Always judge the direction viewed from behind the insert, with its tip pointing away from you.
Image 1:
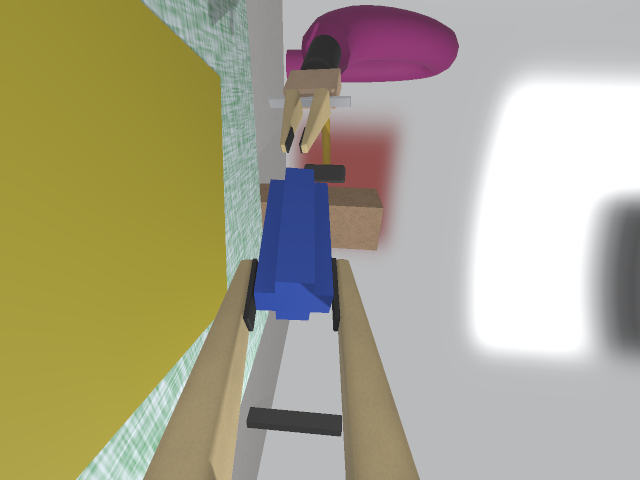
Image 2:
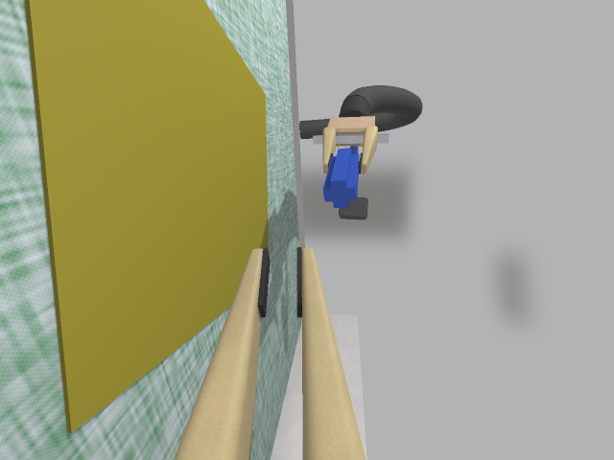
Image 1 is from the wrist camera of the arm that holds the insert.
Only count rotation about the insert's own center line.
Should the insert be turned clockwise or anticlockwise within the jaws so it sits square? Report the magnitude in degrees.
5 degrees anticlockwise
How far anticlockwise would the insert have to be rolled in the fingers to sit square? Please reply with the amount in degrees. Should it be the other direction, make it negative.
5
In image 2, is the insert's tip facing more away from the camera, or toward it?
Toward
